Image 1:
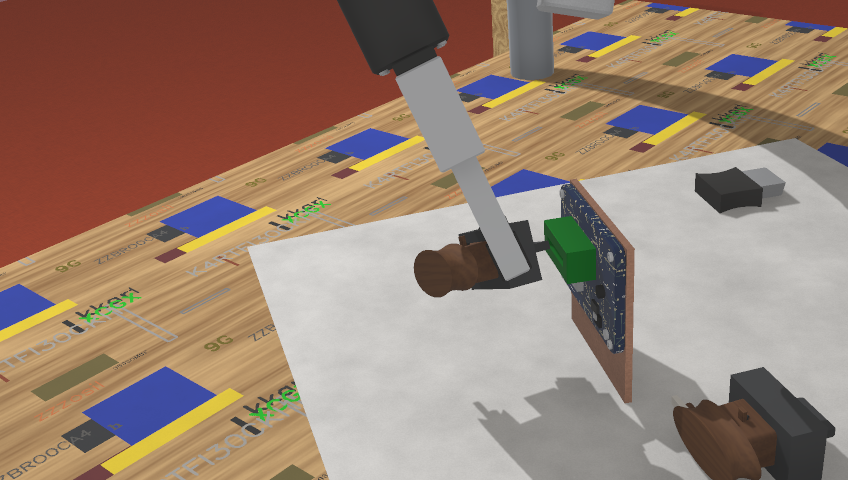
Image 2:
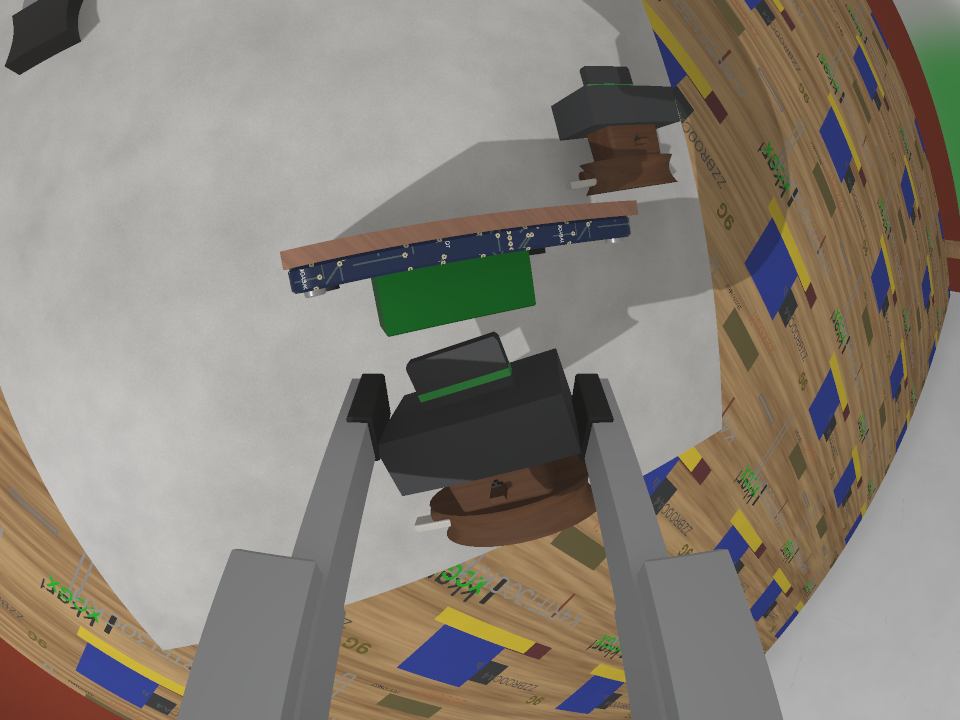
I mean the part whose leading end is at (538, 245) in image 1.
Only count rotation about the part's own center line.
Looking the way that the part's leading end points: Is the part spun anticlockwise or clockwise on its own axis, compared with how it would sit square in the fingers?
anticlockwise
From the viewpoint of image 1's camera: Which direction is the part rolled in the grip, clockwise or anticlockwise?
anticlockwise
